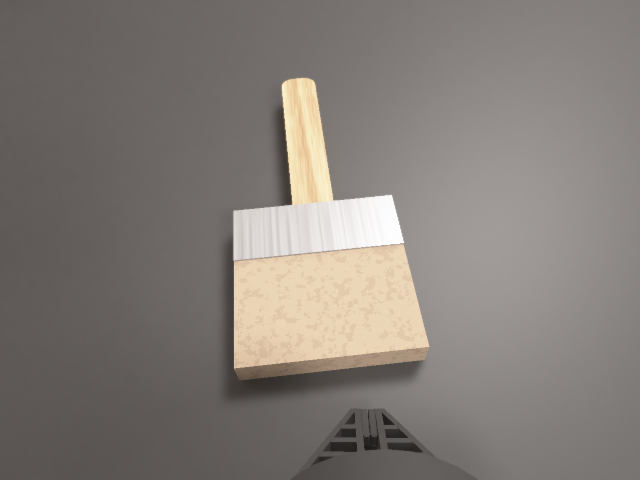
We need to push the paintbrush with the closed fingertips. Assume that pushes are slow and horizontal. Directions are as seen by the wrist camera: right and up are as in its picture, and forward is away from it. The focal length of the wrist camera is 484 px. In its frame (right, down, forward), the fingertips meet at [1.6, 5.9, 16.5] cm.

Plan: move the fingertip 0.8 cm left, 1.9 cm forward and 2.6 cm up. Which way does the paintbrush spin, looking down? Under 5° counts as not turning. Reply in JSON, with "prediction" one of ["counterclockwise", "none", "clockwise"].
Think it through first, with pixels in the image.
The push goes from [367, 413] to [341, 325].
In the image, it goes mostly up.
The center of mass is at [316, 230].
The push's line passes through the center of mass.
Pushing up, through the center of mass, slides it with almost no turn.
Answer: {"prediction": "none"}
